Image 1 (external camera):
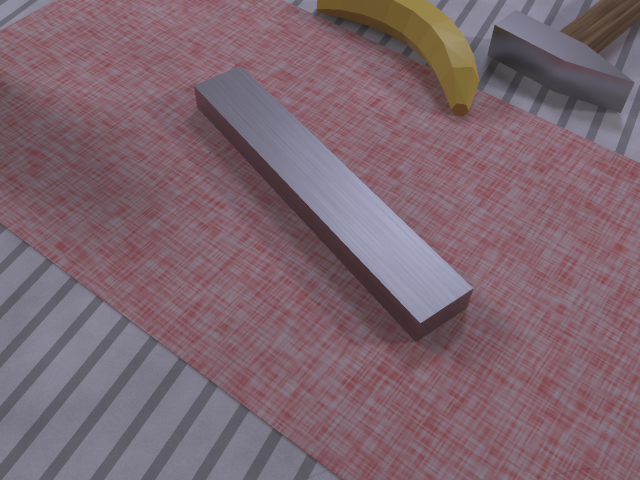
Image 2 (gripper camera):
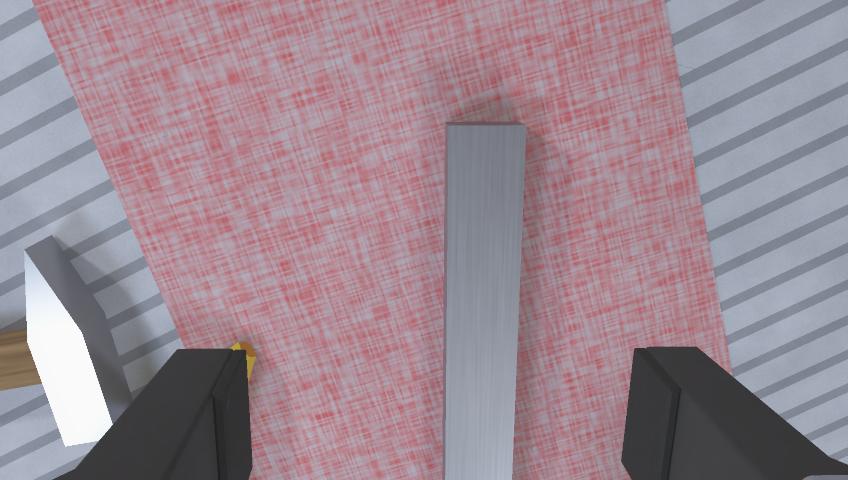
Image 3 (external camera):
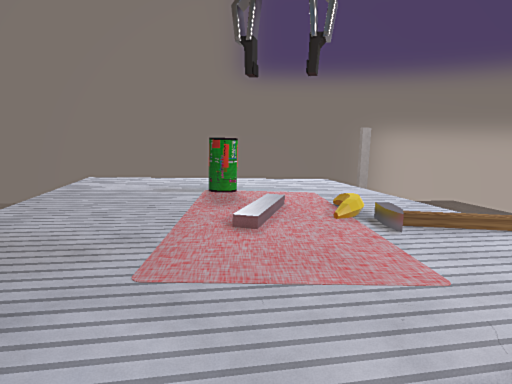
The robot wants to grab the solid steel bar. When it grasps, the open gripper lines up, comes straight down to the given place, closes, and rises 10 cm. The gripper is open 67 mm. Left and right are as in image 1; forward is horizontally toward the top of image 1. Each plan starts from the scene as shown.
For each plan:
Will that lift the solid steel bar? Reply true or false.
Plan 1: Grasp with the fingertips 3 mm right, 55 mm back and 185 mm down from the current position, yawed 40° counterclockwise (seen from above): false
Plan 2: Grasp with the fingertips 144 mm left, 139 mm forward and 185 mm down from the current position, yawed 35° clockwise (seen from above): false
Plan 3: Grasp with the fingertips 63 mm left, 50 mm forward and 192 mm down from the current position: true
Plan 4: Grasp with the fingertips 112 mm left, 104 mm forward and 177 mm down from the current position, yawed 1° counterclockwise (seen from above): false
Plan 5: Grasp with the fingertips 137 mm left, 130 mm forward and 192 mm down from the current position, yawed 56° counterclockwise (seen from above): false
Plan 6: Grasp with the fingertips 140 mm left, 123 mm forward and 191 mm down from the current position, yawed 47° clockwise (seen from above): false
